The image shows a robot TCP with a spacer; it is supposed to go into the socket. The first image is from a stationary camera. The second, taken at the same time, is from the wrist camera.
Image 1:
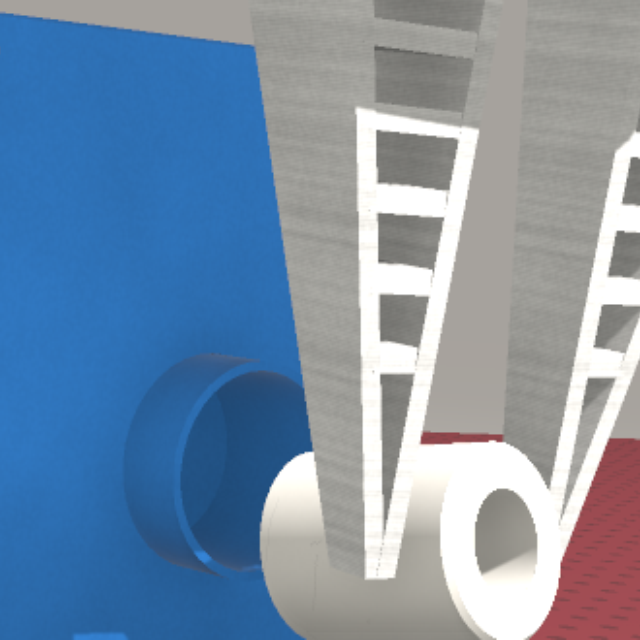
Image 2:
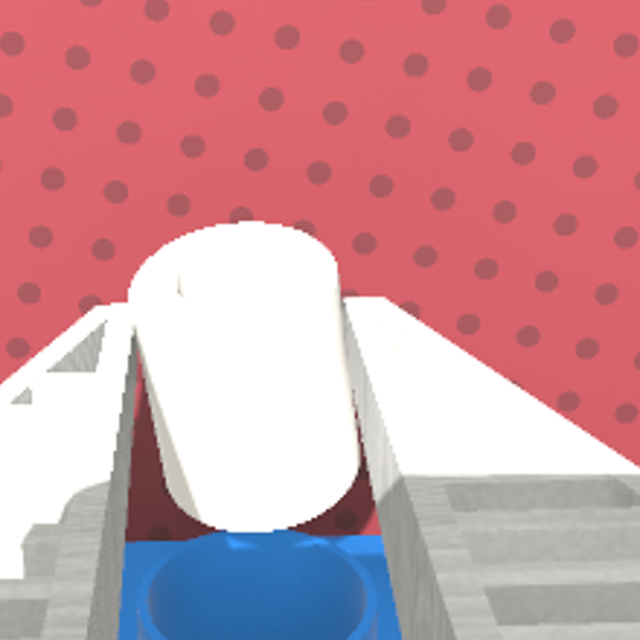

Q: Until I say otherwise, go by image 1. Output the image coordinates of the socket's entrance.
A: [256, 470]
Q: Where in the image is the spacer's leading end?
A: [321, 546]
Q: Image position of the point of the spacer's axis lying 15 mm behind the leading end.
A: [416, 545]
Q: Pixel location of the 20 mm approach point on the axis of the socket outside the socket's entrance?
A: [364, 492]
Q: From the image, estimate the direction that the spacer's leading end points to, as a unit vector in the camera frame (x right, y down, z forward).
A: [-0.67, 0.15, 0.73]
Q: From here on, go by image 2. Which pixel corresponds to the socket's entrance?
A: [256, 596]
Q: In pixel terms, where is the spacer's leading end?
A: [262, 461]
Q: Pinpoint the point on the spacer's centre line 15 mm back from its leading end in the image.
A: [246, 367]
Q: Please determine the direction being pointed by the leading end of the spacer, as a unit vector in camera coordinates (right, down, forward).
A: [0.14, 0.85, 0.50]
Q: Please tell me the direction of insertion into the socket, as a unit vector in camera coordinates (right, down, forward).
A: [0.03, 0.93, 0.35]
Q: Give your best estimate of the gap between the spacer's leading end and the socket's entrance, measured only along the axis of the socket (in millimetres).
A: 14.3
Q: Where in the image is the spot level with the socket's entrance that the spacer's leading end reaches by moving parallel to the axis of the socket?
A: [263, 558]
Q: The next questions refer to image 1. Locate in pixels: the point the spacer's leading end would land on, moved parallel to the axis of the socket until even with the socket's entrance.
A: [246, 528]
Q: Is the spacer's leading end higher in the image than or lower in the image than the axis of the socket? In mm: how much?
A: 7.9 mm lower
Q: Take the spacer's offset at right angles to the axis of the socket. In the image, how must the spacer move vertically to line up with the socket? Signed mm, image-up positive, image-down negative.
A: +7.9 mm
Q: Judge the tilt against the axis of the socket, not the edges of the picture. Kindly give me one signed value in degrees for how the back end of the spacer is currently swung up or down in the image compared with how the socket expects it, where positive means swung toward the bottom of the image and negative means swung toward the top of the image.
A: -11°
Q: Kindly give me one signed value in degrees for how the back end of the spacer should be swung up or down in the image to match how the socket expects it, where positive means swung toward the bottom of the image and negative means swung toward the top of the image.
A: +11°
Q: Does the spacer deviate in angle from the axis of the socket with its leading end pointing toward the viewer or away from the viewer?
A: Toward
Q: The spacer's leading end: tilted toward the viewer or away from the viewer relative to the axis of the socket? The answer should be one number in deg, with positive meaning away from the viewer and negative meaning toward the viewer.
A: -5
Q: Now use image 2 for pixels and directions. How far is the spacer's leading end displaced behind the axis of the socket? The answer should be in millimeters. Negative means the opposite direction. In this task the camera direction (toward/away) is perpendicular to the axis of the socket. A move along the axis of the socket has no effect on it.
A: +7.8
